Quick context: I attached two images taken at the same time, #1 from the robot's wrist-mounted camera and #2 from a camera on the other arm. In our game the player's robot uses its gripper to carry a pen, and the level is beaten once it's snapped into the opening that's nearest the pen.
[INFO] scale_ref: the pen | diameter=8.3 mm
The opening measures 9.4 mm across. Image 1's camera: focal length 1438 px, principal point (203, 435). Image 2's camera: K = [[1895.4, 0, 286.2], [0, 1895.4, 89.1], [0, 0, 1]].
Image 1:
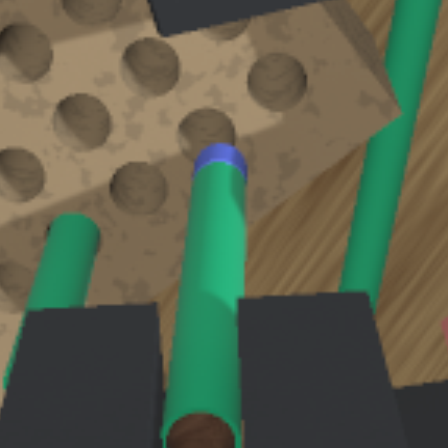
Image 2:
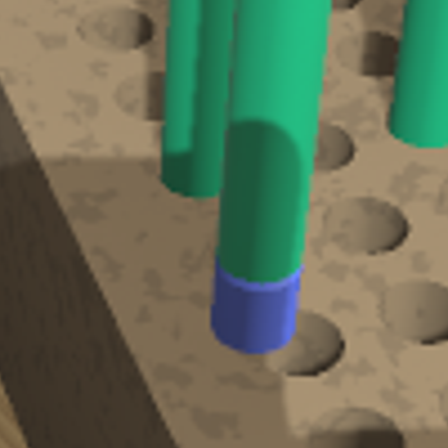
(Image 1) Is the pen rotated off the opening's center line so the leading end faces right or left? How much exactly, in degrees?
right, 1°
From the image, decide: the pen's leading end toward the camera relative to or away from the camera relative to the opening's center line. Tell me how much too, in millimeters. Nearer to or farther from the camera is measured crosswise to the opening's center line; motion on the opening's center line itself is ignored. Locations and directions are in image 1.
away, 4 mm
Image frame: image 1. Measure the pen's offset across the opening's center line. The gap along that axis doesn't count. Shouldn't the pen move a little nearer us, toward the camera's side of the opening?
Yes
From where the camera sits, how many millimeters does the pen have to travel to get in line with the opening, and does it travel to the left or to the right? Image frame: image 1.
2 mm, to the left
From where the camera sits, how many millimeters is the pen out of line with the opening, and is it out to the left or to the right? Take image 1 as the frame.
2 mm, to the right
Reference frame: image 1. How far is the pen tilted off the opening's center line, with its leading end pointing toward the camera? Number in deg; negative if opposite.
0
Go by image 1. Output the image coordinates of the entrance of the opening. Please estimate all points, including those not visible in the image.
(206, 136)
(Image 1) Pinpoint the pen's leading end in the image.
(220, 167)
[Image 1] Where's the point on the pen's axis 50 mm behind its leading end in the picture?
(211, 289)
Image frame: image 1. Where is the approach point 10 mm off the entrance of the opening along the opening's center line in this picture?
(205, 156)
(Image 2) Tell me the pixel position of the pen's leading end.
(251, 331)
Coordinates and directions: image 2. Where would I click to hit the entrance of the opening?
(297, 342)
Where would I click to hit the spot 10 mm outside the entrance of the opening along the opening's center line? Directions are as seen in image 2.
(306, 268)
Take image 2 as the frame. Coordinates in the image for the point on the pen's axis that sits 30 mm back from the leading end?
(275, 86)
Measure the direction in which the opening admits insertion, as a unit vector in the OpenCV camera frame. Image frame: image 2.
[-0.07, 0.79, 0.61]
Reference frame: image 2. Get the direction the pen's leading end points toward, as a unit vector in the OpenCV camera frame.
[-0.08, 0.80, 0.59]
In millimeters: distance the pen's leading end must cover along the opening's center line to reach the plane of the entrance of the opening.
2 mm
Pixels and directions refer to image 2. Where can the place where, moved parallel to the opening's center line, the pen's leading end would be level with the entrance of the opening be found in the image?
(250, 347)
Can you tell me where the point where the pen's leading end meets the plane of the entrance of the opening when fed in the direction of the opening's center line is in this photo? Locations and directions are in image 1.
(220, 162)
